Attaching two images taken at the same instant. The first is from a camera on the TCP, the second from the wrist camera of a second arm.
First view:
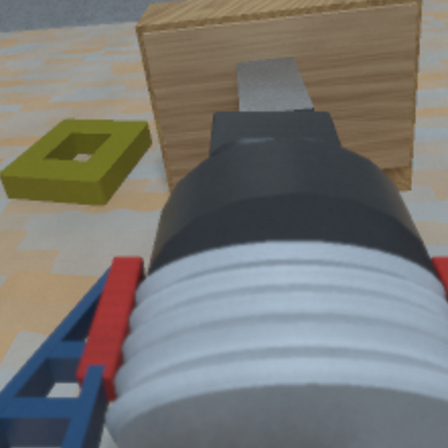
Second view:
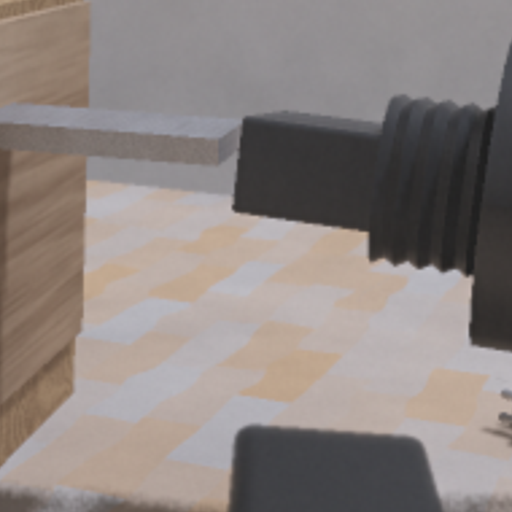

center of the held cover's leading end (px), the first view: (271, 134)
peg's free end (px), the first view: (277, 118)
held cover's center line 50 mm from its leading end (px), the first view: (288, 289)
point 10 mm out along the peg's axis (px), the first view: (281, 136)
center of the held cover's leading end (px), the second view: (259, 158)
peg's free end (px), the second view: (231, 142)
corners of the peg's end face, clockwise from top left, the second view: (218, 139), (245, 119), (244, 145), (217, 166)
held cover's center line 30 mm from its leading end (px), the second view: (440, 183)
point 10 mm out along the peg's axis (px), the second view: (290, 146)
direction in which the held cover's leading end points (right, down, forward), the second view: [-0.96, -0.13, 0.26]
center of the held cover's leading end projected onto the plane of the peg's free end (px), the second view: (228, 156)
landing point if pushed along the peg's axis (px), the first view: (269, 125)
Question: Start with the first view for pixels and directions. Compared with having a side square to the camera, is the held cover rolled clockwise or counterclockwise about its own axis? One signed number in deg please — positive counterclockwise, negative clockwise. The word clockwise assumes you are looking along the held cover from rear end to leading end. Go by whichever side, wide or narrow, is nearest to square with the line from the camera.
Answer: -7.0
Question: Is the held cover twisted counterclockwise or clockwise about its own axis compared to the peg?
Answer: clockwise
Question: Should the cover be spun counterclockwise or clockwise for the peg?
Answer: Counterclockwise
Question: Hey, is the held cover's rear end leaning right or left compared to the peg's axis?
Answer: left
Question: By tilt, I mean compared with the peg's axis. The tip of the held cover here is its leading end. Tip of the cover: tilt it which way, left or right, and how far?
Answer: 2.6° to the left
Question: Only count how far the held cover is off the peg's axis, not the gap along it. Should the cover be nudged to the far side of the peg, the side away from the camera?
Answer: No
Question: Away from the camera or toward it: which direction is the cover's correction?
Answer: Toward the camera.
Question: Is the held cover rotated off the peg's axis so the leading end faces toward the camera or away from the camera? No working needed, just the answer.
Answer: toward
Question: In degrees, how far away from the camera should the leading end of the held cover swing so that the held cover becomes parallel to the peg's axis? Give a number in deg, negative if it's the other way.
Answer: 2.6
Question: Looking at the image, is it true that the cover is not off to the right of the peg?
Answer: Yes
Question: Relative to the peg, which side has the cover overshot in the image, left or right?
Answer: Left
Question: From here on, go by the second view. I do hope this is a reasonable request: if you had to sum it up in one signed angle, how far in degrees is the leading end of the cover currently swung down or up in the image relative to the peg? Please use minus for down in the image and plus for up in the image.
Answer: +3.2°
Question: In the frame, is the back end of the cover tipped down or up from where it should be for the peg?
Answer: down
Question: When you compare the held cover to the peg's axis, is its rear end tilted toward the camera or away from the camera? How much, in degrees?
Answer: toward, 1.8 degrees
